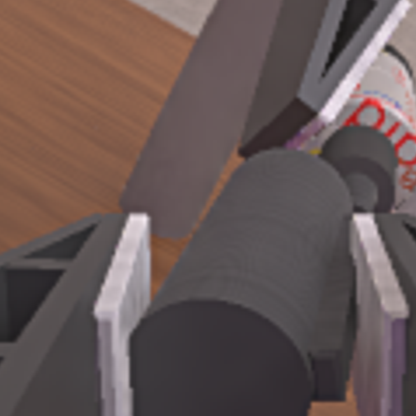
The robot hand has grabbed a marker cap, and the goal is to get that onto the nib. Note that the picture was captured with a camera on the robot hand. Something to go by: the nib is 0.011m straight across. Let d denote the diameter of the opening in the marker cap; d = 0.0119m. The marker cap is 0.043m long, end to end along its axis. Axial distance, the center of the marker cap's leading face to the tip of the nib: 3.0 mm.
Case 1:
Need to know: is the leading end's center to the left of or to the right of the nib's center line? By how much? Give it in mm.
8 mm left

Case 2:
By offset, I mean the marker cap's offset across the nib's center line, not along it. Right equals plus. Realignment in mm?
8 mm

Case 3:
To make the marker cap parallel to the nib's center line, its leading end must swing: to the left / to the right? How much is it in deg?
3° left

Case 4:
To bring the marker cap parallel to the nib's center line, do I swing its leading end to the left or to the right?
Left

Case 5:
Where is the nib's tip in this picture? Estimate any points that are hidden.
(354, 218)

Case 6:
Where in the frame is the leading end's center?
(286, 211)

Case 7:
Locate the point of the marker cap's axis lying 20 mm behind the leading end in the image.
(259, 277)

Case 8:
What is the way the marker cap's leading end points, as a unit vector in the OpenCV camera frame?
[0.10, -0.11, 0.99]

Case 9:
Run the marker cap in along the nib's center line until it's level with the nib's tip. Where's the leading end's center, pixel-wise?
(288, 203)

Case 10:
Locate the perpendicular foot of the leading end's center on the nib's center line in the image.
(353, 226)

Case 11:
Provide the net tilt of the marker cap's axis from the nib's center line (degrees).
3
